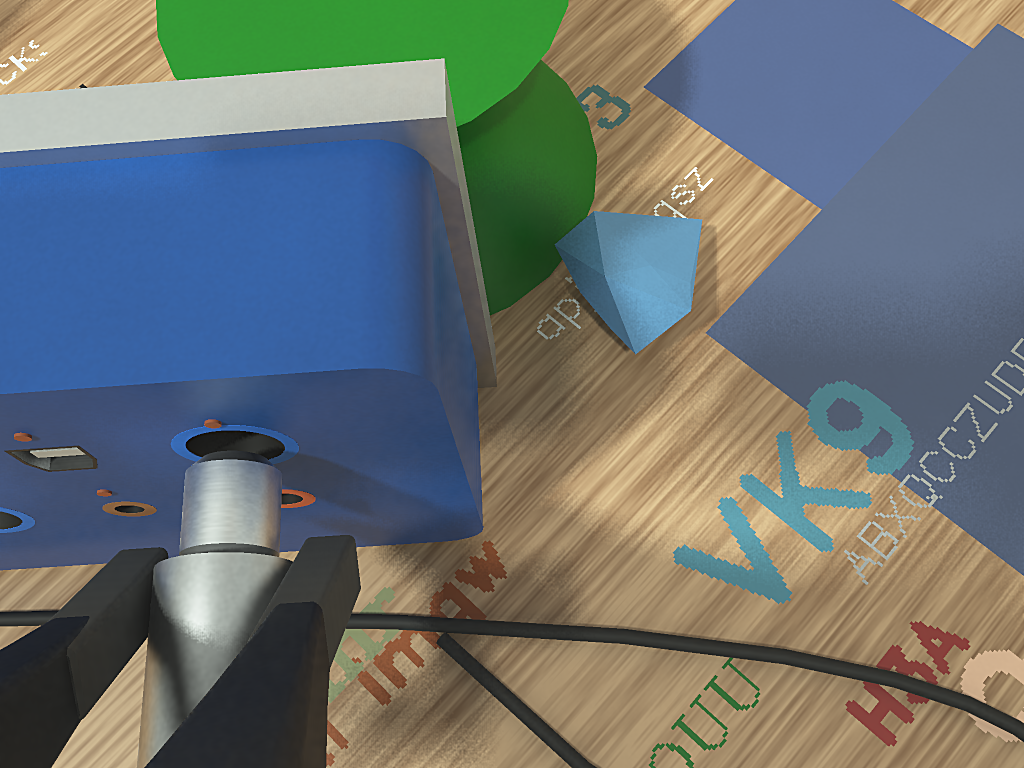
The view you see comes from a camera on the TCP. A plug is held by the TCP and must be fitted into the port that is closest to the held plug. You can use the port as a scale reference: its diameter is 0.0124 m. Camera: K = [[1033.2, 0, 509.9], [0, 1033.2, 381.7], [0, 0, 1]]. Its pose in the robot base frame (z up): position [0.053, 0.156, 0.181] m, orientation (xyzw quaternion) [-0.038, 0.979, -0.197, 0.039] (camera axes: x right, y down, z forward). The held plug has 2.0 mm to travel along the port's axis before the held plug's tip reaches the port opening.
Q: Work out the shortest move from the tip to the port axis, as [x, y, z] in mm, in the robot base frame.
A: [0.1, 0.0, -0.1]
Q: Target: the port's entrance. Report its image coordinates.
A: x=235, y=447
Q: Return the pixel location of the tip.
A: x=235, y=461
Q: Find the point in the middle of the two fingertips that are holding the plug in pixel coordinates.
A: x=240, y=570
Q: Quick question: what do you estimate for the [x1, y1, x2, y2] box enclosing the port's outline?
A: [185, 430, 284, 462]
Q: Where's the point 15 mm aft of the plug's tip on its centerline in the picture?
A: x=228, y=577
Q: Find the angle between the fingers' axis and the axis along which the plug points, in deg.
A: 54
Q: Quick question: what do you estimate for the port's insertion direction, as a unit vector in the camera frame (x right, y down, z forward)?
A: [-0.05, -0.92, 0.39]
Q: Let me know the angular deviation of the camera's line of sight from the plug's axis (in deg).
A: 71
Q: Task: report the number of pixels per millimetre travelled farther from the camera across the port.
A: 2.6
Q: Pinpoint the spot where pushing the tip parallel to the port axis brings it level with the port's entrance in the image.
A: x=236, y=446
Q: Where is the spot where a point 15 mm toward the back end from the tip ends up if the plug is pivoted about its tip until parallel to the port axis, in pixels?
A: x=228, y=577
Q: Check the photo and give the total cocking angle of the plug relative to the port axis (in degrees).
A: 0
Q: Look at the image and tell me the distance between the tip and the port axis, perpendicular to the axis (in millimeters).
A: 0.2
